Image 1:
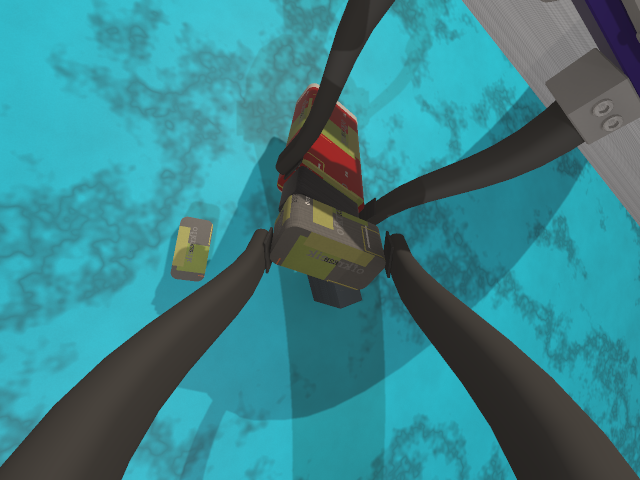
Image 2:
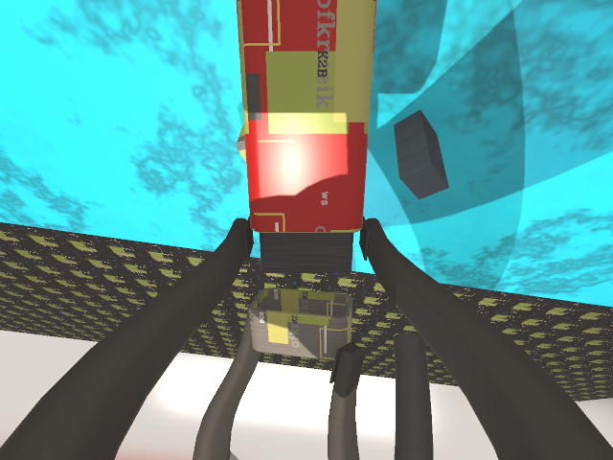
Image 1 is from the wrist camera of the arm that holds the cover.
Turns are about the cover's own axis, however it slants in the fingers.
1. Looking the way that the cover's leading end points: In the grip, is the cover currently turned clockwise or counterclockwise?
clockwise
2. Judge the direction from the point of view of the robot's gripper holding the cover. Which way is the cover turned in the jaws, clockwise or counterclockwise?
clockwise
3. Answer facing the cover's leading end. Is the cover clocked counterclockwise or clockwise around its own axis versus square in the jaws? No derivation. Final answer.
counterclockwise
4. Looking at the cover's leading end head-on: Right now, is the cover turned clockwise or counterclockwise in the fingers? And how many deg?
counterclockwise, 27°
